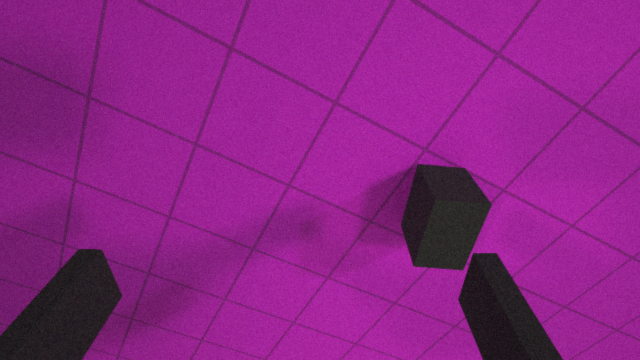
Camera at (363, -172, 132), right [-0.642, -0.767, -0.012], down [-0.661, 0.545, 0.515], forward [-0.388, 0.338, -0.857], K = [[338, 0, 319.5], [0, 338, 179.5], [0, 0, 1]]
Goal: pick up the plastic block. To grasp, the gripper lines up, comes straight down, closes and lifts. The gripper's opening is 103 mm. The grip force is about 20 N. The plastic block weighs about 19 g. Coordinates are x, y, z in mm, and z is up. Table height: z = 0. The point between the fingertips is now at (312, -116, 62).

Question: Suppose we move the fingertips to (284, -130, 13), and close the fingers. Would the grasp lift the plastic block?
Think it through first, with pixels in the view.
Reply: Open fingertips: (247, 210) and (484, 213)
Their height above the table: 13 mm
Way in: clear.
The fingers overlap it by 15 mm from their tips.
Width at the pads: 21 mm
Once gripped, the pads press on it head-on.
Weight: about 19 g
Center of mass: (440, 216), 1 mm horizontally from the middle of where it's gripped
The pads can hold that.
Answer: Yes.

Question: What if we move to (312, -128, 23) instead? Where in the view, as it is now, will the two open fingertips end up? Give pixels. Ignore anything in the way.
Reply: (185, 182) and (457, 185)

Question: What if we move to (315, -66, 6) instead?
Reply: (113, 229) and (326, 231)
